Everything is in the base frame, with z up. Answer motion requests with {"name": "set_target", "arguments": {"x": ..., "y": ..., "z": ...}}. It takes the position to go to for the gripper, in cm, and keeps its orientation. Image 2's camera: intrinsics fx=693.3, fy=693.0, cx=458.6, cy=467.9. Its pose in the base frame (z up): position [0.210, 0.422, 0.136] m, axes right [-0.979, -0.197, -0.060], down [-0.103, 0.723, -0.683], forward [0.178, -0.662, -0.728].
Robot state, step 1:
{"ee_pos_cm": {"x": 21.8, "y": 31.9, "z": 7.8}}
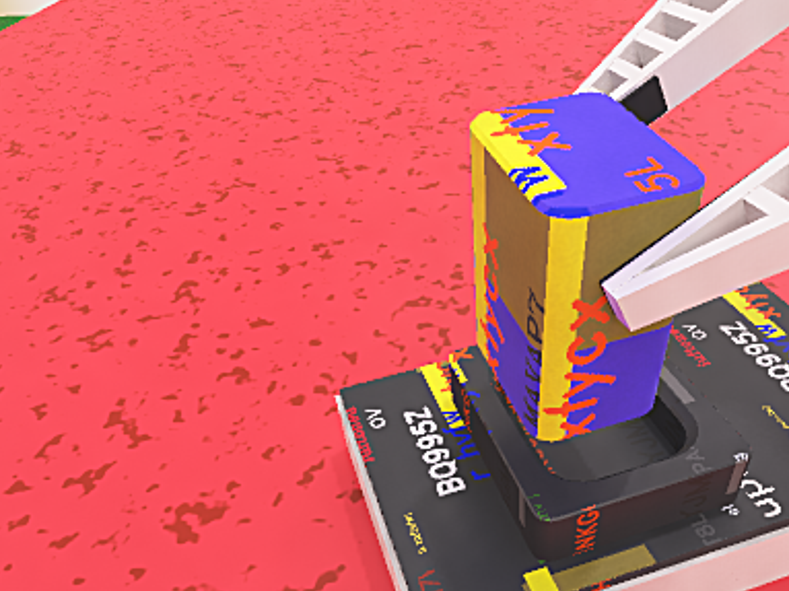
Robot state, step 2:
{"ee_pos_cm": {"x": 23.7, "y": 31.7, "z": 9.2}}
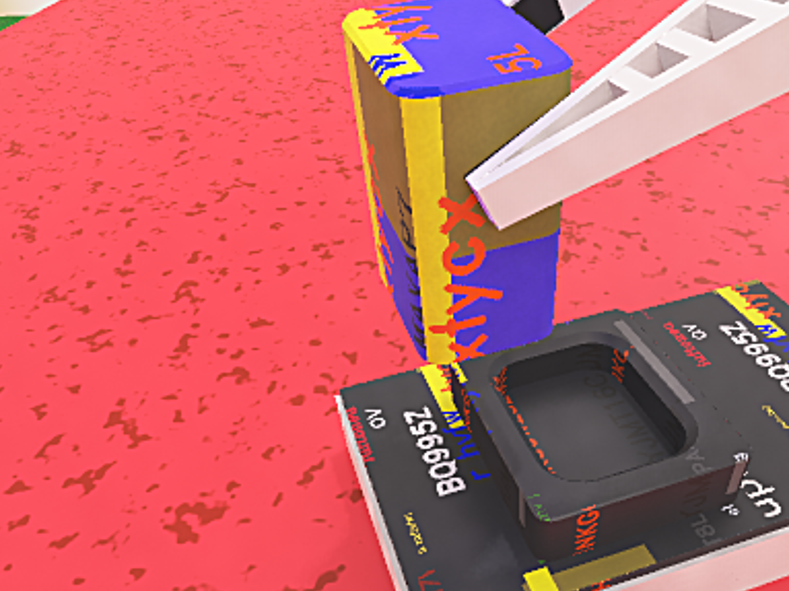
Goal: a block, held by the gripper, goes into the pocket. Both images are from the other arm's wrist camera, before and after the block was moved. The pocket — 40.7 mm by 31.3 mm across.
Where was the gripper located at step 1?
{"x": 21.8, "y": 31.9, "z": 7.8}
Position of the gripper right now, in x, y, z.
{"x": 23.7, "y": 31.7, "z": 9.2}
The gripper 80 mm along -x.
{"name": "set_target", "arguments": {"x": 15.7, "y": 31.7, "z": 9.2}}
